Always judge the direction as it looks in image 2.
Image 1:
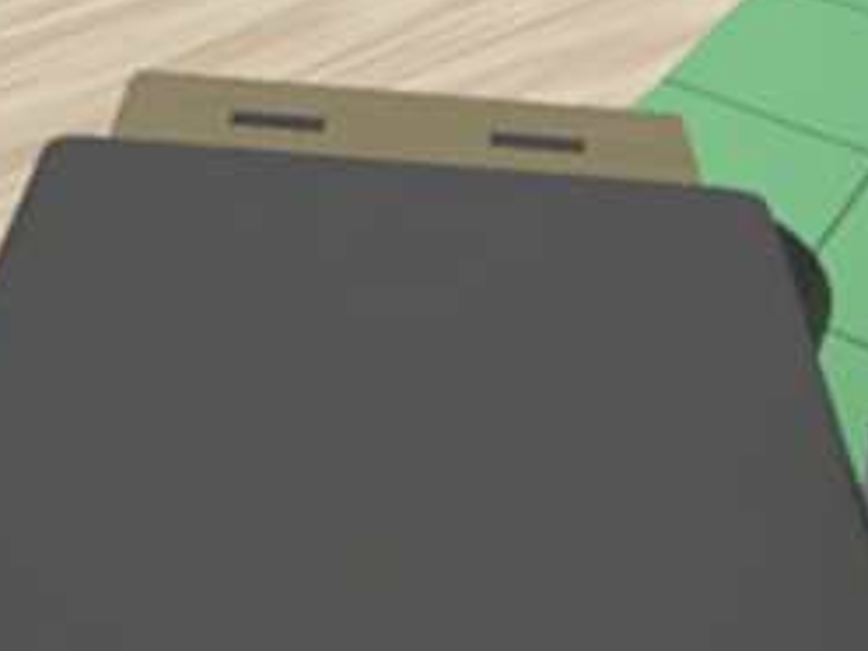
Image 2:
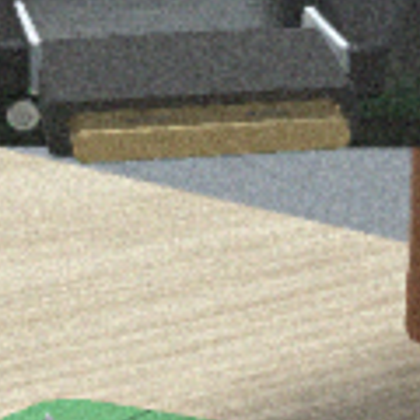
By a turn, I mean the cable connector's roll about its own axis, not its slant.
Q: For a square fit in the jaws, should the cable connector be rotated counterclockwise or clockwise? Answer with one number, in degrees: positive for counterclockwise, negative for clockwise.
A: -4
